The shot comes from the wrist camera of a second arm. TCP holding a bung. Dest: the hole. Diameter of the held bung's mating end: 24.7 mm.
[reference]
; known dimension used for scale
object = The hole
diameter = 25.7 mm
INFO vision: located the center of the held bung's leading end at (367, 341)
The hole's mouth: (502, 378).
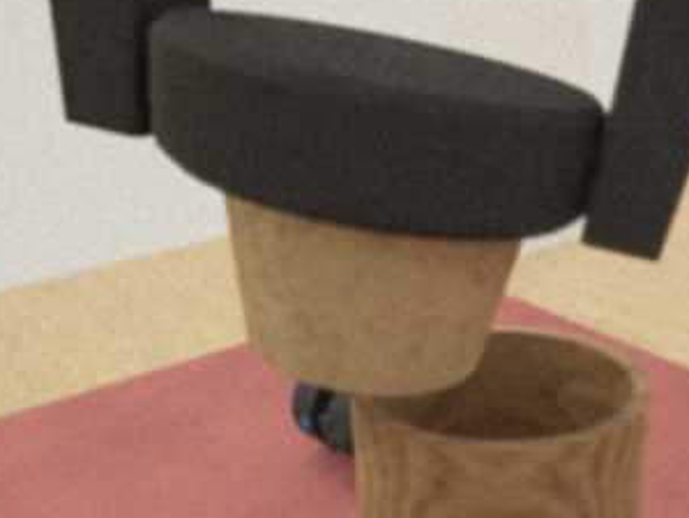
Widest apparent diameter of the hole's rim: 265 px
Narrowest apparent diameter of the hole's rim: 109 px
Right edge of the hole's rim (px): (630, 375)
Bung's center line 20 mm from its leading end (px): (390, 117)
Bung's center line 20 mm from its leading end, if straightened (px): (350, 111)
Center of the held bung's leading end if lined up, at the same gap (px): (503, 334)
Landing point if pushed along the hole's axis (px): (370, 386)
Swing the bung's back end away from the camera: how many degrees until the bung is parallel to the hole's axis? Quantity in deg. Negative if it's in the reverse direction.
3
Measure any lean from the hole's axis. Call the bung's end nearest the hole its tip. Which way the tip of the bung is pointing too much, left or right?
It points too much to the left.
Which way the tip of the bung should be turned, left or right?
It should be turned to the right.
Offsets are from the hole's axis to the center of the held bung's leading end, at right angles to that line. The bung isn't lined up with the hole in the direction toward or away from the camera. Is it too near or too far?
Too near
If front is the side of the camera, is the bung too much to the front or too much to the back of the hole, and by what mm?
Too much to the front, 1.2 mm.
